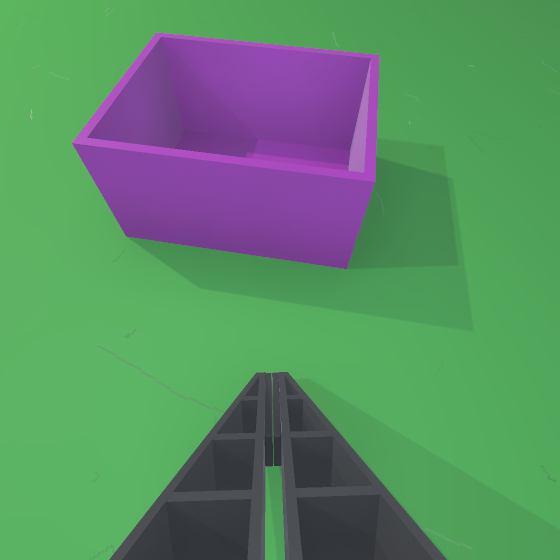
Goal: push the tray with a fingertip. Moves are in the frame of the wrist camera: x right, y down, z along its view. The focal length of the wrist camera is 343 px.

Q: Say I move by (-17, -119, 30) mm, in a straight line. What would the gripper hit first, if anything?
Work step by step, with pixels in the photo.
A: Path of the gripper's tip: (272, 385) to (238, 110)
Height above the table: 5 mm to 42 mm
After 64 mm, a finger hits the tray at (266, 216).
Answer: The tray

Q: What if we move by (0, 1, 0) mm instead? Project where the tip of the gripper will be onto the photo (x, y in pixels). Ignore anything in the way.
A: (272, 386)

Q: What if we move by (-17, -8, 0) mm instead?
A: (228, 363)
